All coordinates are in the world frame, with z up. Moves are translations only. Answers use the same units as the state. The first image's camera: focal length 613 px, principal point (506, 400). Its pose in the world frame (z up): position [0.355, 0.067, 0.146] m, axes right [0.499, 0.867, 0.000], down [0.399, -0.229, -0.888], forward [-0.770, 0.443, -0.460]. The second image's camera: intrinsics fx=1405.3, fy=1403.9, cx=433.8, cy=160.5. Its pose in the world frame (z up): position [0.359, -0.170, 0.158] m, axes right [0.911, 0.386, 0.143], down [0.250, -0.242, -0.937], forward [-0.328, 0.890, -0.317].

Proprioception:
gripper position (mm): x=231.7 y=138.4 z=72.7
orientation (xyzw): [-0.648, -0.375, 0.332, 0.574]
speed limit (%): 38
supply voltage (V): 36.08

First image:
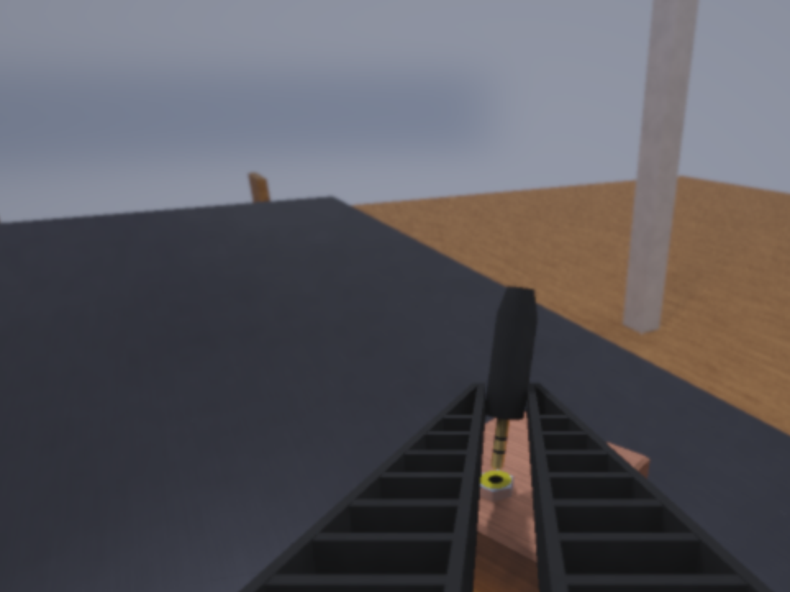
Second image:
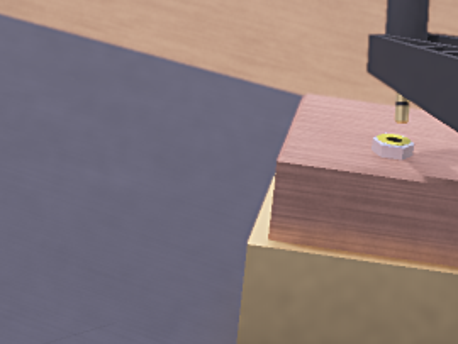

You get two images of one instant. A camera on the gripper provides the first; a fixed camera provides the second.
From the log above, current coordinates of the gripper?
x=231.7 y=138.4 z=72.7
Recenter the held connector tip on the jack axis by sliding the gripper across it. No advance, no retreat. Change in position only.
x=-1.5 y=0.5 z=0.0
